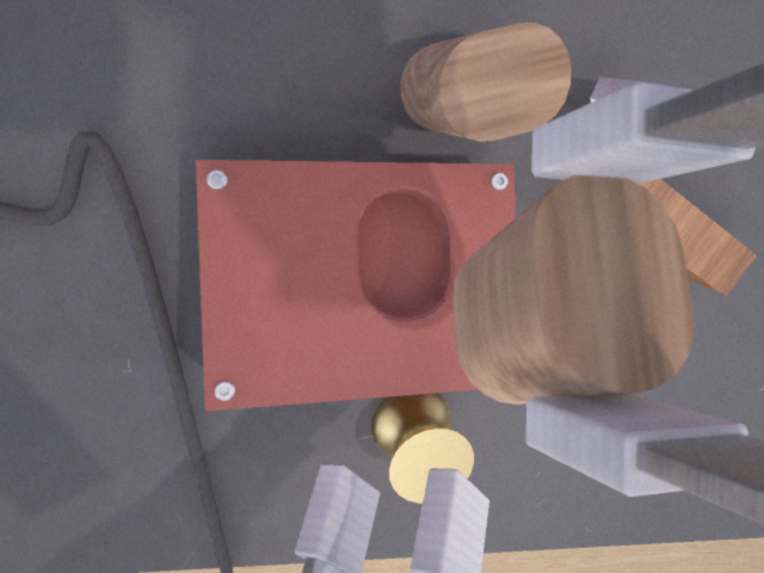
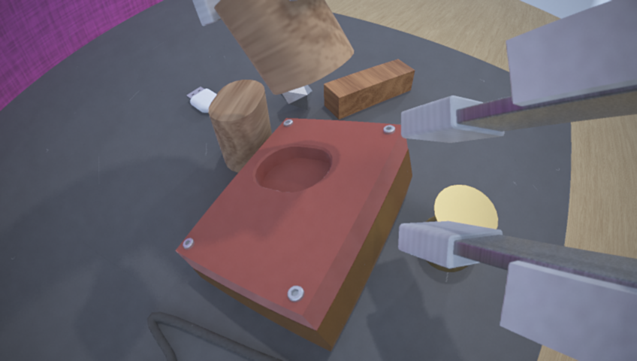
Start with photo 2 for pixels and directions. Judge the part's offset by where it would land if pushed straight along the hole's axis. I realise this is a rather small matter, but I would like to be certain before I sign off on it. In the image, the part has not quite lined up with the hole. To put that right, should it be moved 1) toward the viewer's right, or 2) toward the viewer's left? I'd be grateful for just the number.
2
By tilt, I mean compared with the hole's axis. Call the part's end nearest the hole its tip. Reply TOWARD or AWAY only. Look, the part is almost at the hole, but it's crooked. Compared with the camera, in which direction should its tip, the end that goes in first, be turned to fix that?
AWAY
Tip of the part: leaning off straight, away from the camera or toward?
Toward
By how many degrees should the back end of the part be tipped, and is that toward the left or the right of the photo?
11°, toward the right.
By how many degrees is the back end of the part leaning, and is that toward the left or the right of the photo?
11°, toward the left.
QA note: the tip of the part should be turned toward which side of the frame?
Left
